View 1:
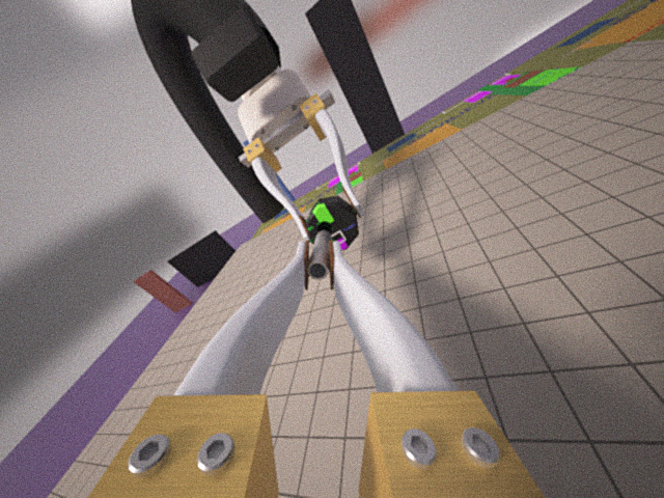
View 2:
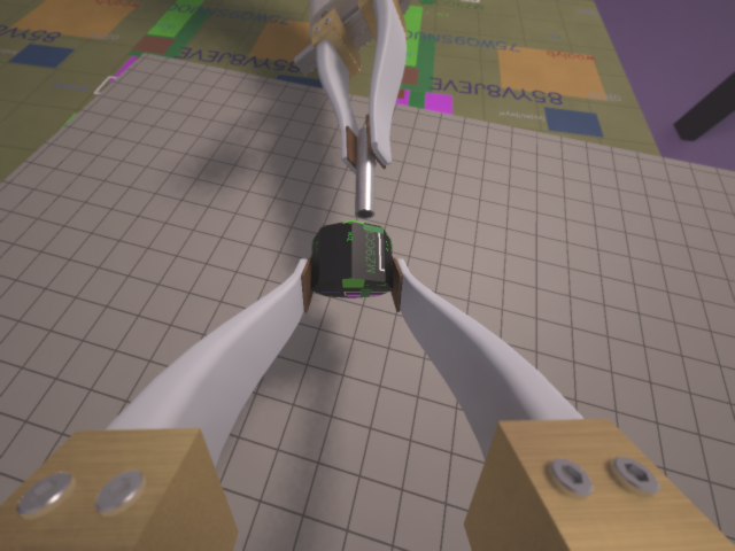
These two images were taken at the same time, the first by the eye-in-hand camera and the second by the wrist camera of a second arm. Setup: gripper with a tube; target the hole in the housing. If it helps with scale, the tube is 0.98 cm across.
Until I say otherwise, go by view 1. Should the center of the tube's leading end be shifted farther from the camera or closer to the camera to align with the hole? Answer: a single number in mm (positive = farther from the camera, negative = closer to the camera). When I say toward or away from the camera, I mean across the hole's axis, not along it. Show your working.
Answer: View 1: tip at [323, 238], hole at [324, 228]
View 2: tip at [364, 214], hole at [361, 234]
Let g be the gap along the axis, d the offset away from view 1's camera, and s the offset to the right in view 1
s ≈ -0.1 mm
In view 1 it looks 6.2 mm out along the axis: 0.29 g + 0.96 d = 6.2
In view 2 it looks 9.9 mm out along the axis: 0.9 g - 0.36 d - 0.24 s = 9.9
Solving: g = 12.1 mm, d = 2.8 mm
Final answer: -2.8
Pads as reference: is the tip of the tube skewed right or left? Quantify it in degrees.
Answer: Right, 4 degrees
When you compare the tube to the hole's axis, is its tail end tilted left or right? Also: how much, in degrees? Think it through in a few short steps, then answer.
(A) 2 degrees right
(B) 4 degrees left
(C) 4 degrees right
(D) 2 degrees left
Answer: Tip at [323, 238]
30 mm back along its center line: [320, 256]
If it were straight, that would be at [322, 256]
The difference has a component of 2.3 px left
At about 1.93 px/mm, that's 2.3 / 1.93 = 1.2 mm
Its tail end leans asin(1.2 / 30) = 2° that way, so its tip points right
Final answer: D
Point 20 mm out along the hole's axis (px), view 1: [324, 238]
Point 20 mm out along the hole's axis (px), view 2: [361, 197]
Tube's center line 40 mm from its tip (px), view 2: [366, 144]
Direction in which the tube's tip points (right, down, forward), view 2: [-0.02, 0.97, -0.24]
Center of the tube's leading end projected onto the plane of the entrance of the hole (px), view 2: [365, 237]
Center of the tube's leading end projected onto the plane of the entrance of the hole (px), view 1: [324, 232]
